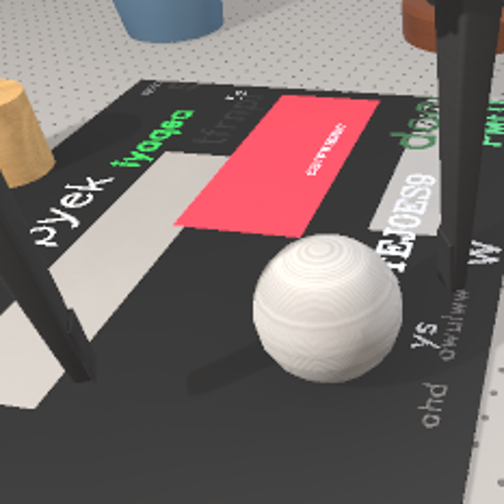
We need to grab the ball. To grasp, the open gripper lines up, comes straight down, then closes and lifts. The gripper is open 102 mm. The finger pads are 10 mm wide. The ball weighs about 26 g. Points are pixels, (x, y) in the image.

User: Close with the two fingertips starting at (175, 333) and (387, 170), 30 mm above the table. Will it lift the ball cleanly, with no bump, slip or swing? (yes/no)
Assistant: no
